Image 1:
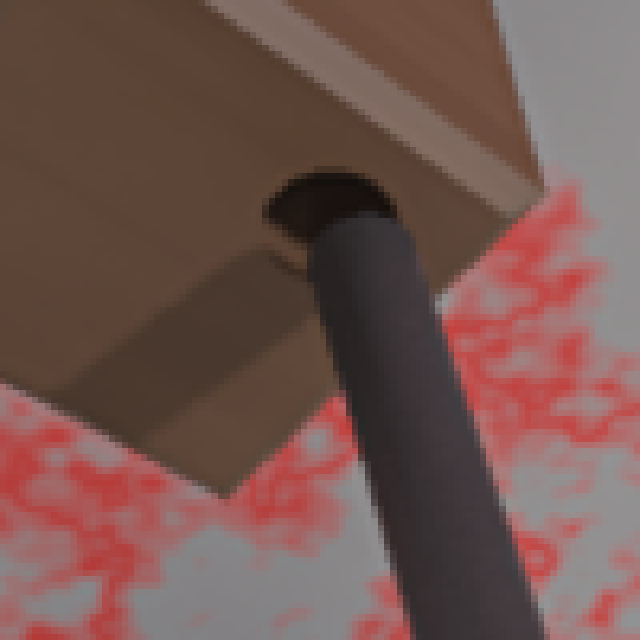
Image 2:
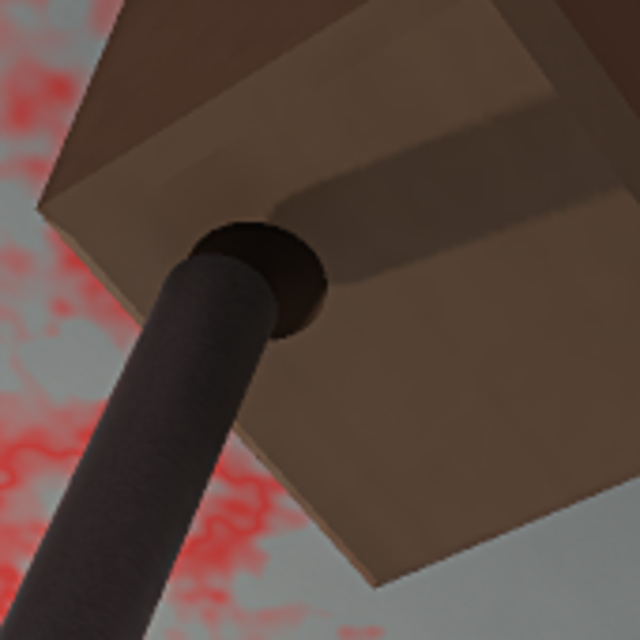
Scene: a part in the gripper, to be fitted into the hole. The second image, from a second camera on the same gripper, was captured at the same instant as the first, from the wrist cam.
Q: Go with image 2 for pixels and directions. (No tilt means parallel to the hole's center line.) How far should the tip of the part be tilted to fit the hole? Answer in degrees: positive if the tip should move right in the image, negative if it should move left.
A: -4.0°

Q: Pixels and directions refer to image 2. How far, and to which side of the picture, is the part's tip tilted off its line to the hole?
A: 4.0° to the right
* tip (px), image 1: [362, 262]
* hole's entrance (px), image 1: [330, 227]
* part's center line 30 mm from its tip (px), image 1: [466, 597]
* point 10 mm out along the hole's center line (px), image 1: [348, 327]
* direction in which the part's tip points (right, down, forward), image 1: [-0.29, -0.73, 0.62]
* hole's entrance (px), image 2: [255, 282]
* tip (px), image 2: [219, 304]
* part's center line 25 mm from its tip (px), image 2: [93, 586]
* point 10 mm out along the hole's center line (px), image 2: [223, 386]
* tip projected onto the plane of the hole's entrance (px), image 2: [230, 271]
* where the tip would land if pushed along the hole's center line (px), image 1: [356, 230]
